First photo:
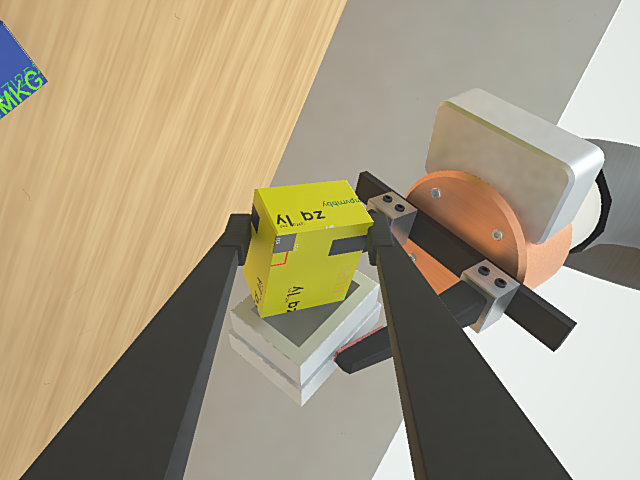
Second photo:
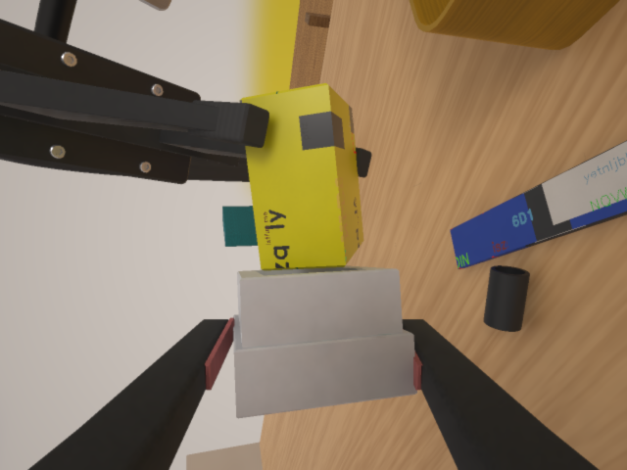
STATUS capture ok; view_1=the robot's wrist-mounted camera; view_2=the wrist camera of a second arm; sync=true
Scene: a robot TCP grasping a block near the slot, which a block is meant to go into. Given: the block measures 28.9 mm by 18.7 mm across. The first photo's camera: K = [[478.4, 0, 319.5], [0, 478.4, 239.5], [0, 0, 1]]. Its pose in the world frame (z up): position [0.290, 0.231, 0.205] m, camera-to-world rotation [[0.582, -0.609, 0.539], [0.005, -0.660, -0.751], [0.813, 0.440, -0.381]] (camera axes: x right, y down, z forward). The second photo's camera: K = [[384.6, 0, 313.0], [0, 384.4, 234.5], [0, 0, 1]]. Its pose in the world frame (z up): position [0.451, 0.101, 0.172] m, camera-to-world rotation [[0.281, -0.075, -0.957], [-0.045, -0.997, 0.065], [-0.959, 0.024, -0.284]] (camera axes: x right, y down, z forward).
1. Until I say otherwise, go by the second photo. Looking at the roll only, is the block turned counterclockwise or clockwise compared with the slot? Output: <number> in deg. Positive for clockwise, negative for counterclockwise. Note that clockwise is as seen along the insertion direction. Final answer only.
28
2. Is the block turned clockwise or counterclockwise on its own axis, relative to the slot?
clockwise
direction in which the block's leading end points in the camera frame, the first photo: [-0.20, 0.70, 0.69]
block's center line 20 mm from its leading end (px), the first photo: (304, 245)
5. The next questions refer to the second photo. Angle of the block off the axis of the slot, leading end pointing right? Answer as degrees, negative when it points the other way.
3
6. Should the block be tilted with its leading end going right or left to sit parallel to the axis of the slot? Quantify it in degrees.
3 degrees left
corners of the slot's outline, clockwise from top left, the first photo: (250, 309), (313, 253), (360, 285), (299, 347)
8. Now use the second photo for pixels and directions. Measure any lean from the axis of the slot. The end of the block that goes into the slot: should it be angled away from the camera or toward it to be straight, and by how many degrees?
Toward the camera, 11°
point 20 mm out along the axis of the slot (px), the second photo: (299, 187)
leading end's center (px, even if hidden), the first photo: (293, 287)
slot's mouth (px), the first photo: (306, 297)
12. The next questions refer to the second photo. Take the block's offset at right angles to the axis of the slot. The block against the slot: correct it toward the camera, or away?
toward the camera
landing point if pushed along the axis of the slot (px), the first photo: (293, 293)
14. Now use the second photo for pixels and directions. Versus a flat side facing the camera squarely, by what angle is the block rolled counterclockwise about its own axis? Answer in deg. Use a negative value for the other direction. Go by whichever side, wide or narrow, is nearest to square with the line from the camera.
-15
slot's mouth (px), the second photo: (303, 270)
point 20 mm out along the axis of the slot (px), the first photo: (306, 259)
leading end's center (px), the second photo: (318, 255)
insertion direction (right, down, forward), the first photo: [-0.02, 0.66, 0.75]
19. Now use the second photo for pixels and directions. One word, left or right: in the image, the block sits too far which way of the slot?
right
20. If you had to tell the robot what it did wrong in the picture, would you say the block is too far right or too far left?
I'd say it's too far right.
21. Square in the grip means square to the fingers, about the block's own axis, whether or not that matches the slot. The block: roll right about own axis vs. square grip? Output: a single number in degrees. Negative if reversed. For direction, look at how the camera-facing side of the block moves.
23
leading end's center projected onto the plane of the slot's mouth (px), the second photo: (319, 269)
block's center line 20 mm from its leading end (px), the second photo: (310, 173)
